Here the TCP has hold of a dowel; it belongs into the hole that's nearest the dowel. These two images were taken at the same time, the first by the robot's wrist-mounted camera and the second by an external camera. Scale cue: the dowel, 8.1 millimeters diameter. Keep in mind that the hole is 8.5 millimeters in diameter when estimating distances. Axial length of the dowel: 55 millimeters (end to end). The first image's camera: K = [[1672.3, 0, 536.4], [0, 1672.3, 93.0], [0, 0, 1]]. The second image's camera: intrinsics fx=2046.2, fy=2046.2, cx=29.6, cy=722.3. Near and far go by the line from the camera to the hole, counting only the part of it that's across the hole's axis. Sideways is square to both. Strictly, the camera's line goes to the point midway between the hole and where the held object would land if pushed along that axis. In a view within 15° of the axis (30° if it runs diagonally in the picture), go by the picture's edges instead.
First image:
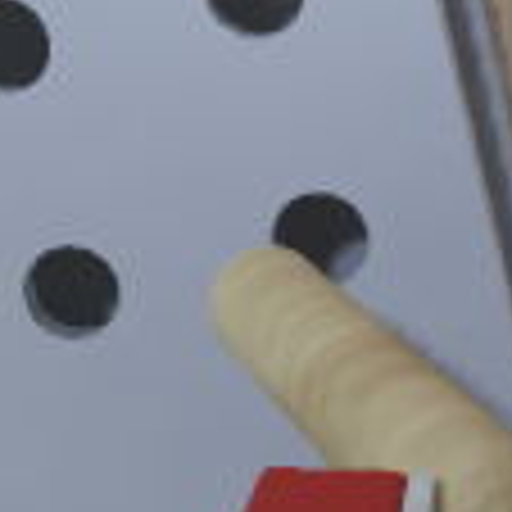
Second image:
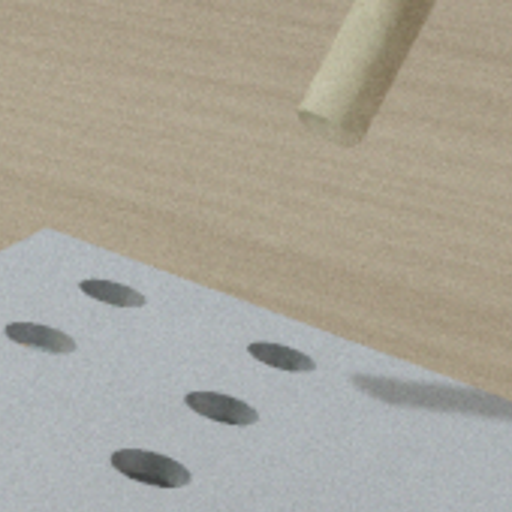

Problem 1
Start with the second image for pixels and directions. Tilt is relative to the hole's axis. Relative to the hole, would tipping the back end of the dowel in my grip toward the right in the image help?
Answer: No

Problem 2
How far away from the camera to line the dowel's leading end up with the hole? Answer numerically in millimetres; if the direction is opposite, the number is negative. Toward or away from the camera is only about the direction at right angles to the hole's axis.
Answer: -1.4

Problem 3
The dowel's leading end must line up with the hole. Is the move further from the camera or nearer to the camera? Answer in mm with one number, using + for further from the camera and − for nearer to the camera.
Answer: -1.4

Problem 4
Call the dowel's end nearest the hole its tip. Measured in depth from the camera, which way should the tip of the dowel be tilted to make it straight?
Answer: Away from the camera

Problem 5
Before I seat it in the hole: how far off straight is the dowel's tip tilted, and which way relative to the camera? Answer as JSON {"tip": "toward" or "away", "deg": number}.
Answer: {"tip": "toward", "deg": 24.9}
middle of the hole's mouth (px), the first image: (319, 240)
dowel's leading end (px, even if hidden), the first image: (262, 299)
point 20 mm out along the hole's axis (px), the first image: (278, 314)
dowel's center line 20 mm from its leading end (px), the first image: (358, 392)
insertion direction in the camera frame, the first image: [0.03, -0.19, 0.98]
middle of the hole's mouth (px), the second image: (281, 357)
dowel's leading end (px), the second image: (325, 132)
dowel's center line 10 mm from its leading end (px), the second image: (368, 51)
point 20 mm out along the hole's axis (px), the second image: (332, 194)
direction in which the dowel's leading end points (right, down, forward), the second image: [-0.47, 0.88, 0.11]
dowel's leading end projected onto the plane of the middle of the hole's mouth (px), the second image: (259, 346)
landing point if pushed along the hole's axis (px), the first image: (319, 204)

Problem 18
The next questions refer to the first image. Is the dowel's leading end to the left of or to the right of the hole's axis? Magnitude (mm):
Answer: left, 1.5 mm

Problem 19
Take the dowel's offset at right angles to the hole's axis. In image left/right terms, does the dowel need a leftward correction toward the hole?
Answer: No
